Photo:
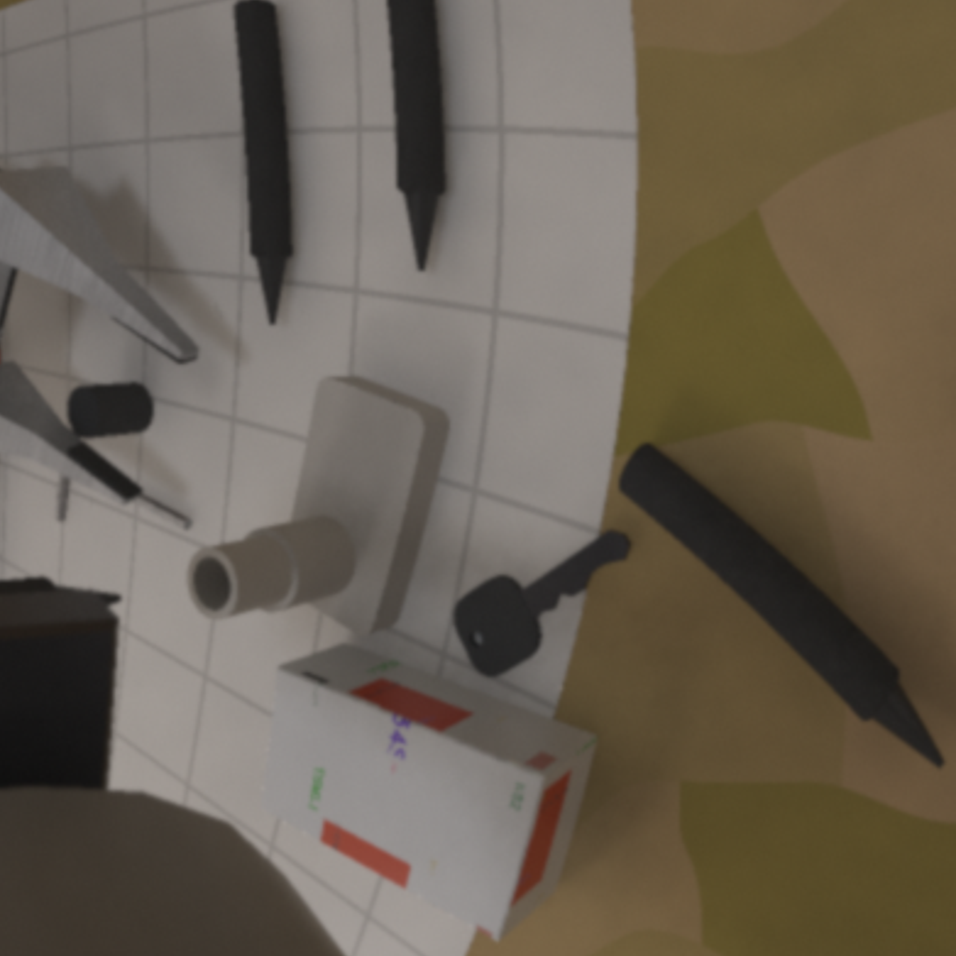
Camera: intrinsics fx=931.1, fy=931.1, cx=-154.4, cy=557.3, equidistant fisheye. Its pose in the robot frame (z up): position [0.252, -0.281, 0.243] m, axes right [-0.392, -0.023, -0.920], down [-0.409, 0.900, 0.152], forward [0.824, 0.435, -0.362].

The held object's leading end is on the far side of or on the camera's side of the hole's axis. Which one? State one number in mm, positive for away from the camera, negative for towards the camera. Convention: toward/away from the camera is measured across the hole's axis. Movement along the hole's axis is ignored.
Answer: -2
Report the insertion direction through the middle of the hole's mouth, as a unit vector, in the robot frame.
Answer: [0.00, 0.00, -1.00]
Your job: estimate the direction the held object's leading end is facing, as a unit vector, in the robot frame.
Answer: [-0.03, 0.09, -1.00]
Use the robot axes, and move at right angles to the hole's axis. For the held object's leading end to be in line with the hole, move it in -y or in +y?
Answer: +y
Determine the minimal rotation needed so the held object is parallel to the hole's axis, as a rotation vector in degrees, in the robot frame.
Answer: [-5, -1, 0]
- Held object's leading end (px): x=119, y=598
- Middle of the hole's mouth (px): x=211, y=583
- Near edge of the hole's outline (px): x=229, y=579
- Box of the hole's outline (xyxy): [193, 556, 230, 610]
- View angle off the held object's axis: 51°
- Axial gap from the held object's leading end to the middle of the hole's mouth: 31 mm
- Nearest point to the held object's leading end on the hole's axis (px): x=114, y=606
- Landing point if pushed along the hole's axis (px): x=216, y=575
